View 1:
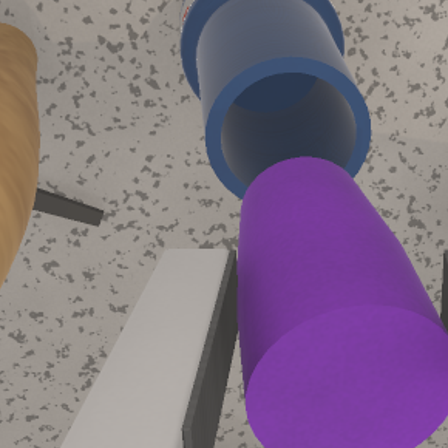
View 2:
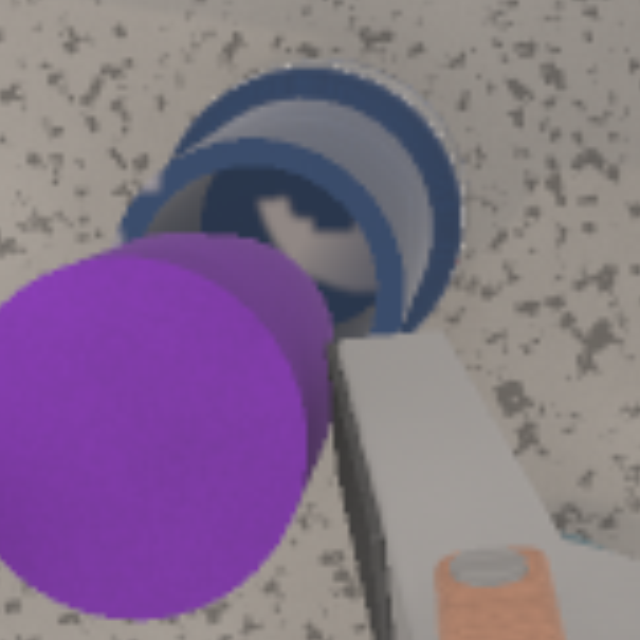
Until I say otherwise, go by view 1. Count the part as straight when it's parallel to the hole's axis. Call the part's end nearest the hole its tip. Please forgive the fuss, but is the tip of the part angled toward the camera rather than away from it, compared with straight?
Yes
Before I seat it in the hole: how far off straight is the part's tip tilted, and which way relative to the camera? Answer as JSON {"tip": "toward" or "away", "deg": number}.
{"tip": "toward", "deg": 2}
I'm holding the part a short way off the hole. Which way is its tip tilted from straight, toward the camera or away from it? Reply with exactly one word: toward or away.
toward
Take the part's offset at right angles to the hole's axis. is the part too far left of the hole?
yes
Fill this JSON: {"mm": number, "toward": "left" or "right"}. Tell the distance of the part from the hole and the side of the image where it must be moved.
{"mm": 1.6, "toward": "right"}
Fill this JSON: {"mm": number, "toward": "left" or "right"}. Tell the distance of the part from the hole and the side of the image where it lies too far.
{"mm": 1.6, "toward": "left"}
